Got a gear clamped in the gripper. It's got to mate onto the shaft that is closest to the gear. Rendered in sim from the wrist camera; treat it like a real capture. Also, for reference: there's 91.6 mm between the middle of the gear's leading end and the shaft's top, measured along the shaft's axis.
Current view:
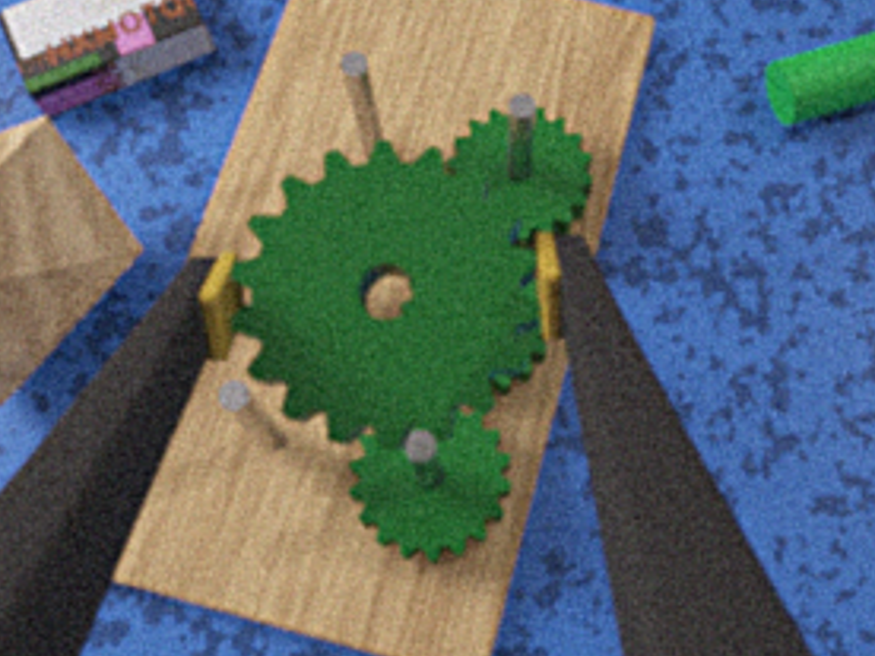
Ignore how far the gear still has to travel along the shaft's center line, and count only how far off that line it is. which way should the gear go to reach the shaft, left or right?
left
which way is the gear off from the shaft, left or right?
right
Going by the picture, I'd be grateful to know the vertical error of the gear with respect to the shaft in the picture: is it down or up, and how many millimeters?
Up, 1.5 mm
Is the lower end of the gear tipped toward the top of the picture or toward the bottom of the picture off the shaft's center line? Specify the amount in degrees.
10 degrees up
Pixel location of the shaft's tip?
(420, 445)
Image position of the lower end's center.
(393, 302)
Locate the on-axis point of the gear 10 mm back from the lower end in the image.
(386, 291)
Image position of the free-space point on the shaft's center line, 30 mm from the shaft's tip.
(410, 414)
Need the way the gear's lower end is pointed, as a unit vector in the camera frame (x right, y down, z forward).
[-0.03, 0.19, 0.98]
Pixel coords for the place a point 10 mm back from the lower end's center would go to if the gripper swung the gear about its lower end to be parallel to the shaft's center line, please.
(386, 277)
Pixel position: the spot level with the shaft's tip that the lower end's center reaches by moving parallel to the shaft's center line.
(431, 438)
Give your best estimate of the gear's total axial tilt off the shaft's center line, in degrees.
10
